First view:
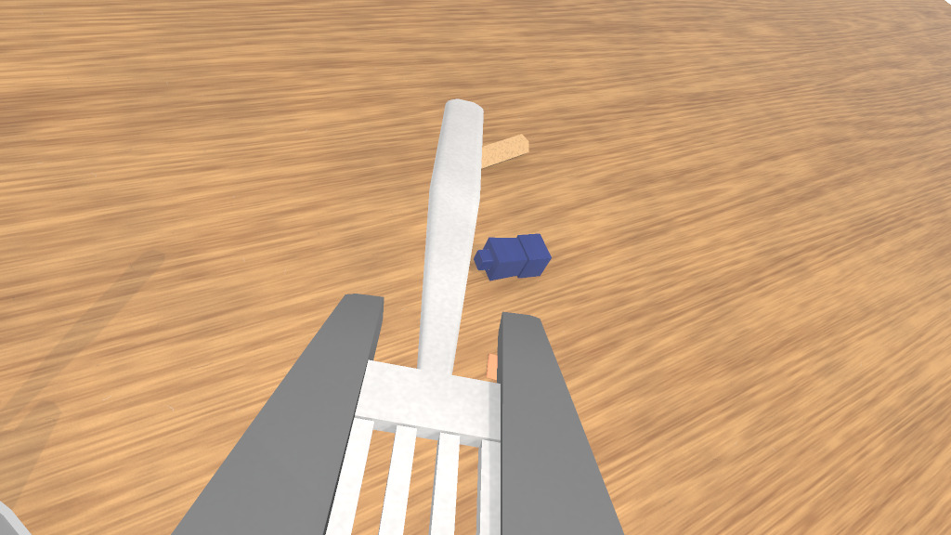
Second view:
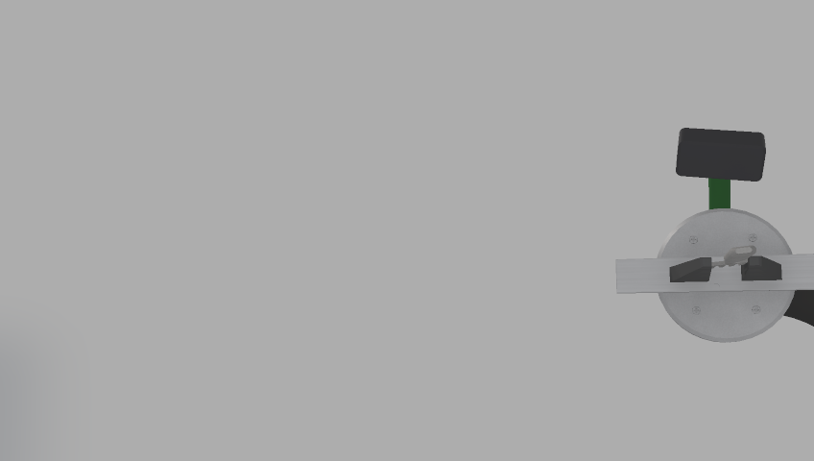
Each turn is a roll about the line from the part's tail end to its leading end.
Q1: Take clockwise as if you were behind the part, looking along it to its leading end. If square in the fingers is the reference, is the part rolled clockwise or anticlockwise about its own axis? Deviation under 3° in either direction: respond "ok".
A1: Clockwise
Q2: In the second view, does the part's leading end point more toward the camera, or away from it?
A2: Toward
